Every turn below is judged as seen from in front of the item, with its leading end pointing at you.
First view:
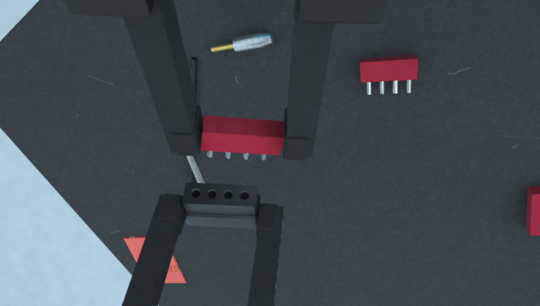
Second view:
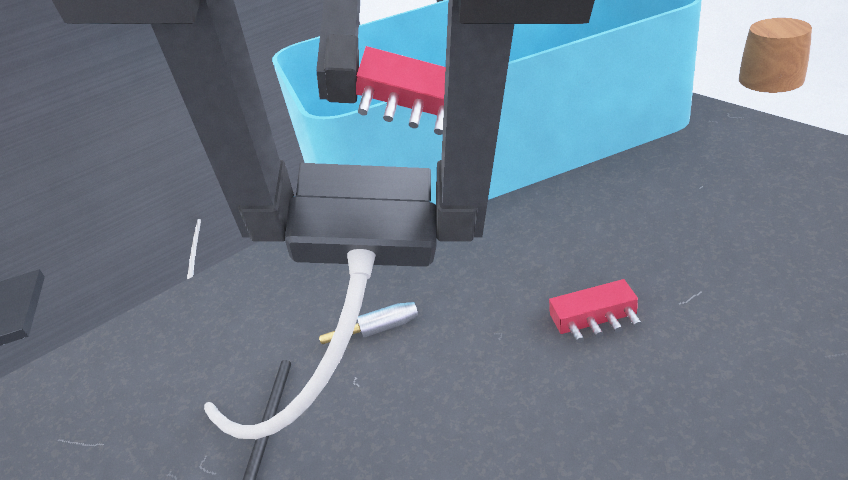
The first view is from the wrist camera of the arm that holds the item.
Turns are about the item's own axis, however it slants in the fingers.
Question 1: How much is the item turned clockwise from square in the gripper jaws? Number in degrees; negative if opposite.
+6
